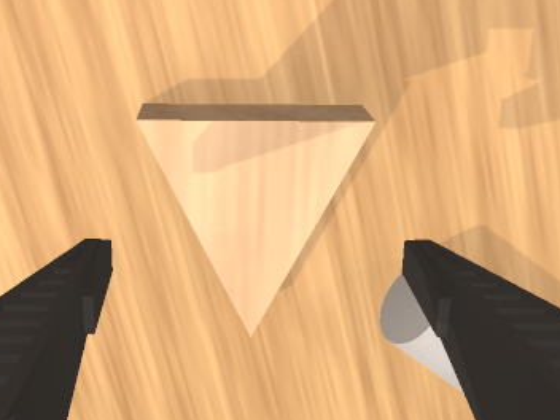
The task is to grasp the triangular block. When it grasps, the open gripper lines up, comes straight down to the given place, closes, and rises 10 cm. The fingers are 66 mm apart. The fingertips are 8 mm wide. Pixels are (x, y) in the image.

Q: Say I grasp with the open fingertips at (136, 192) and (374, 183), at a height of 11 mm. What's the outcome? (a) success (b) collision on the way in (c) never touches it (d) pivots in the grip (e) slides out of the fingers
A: a
